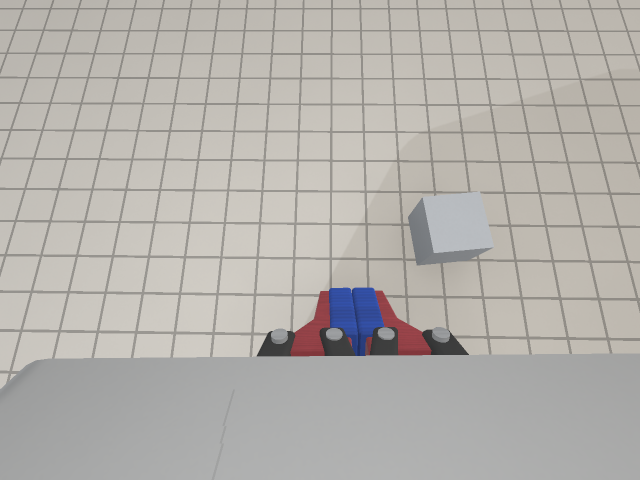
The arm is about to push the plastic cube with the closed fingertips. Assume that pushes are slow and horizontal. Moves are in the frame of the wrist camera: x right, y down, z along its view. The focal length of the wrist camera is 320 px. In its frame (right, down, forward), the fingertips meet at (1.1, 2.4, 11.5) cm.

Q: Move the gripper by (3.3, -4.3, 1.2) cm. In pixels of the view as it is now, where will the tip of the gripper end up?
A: (431, 190)

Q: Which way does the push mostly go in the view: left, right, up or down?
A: up

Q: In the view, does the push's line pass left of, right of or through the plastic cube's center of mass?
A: Left of it

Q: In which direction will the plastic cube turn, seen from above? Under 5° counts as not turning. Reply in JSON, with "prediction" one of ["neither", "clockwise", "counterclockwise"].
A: {"prediction": "clockwise"}

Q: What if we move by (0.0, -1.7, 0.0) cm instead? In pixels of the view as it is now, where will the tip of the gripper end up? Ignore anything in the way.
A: (351, 259)
